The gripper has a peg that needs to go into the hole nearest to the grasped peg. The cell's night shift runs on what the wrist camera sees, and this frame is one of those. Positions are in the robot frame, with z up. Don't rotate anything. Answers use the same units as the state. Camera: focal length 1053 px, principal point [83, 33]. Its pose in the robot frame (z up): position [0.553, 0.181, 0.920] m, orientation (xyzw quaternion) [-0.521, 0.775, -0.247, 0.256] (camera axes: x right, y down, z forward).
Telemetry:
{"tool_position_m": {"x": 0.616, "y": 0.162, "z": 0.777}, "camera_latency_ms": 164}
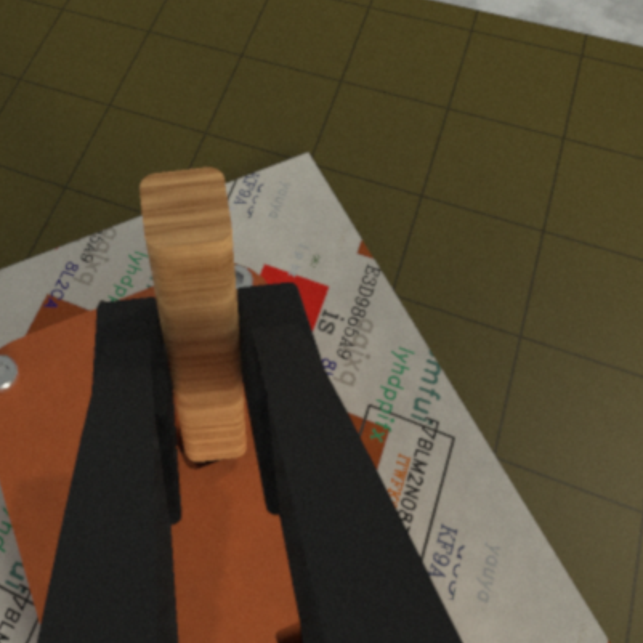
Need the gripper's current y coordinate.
0.162
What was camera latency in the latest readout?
164 ms
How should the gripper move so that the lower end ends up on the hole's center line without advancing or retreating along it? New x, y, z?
{"x": 0.617, "y": 0.163, "z": 0.777}
